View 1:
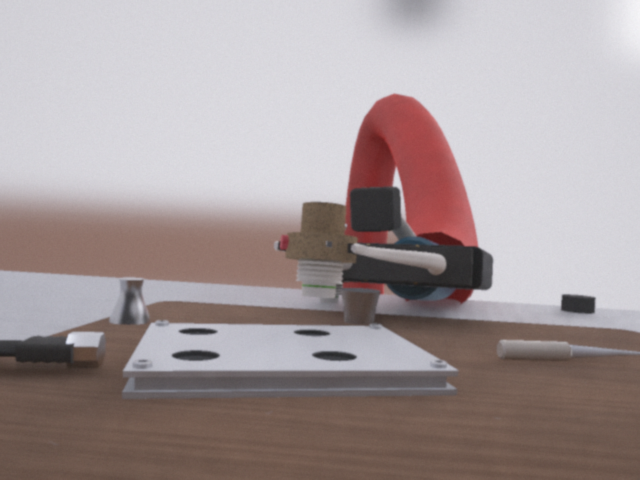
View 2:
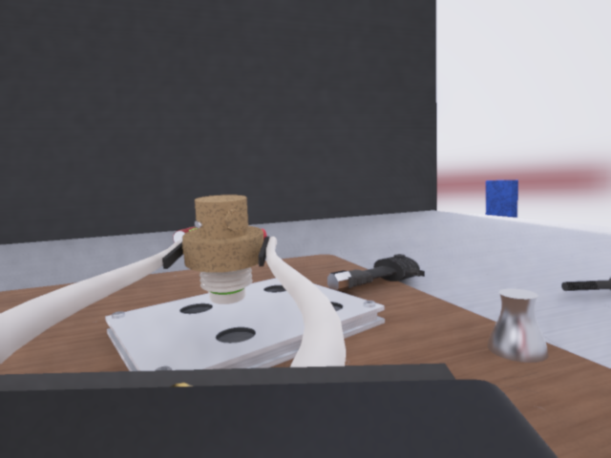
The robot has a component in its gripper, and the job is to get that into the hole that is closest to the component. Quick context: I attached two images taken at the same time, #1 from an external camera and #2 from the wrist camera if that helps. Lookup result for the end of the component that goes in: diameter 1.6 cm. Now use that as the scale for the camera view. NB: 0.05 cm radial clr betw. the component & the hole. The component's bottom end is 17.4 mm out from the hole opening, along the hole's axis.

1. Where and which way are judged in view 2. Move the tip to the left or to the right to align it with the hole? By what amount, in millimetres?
2.4 mm right
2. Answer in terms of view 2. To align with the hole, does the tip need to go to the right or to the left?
Right
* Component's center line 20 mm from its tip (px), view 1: [321, 255]
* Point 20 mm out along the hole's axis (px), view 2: [232, 291]
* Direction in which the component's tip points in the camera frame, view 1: [-0.07, 0.99, -0.08]
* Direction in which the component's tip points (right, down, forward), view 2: [0.02, 0.98, 0.21]
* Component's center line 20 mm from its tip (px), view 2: [224, 254]
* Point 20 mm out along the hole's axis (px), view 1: [314, 291]
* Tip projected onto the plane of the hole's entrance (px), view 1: [316, 333]
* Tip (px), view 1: [318, 297]
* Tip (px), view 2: [227, 297]
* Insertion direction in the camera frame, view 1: [-0.05, 1.00, 0.02]
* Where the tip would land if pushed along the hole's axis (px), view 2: [230, 334]
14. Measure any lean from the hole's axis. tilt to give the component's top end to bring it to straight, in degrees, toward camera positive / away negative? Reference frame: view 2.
-6°
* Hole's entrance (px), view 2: [235, 334]
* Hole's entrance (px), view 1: [312, 332]
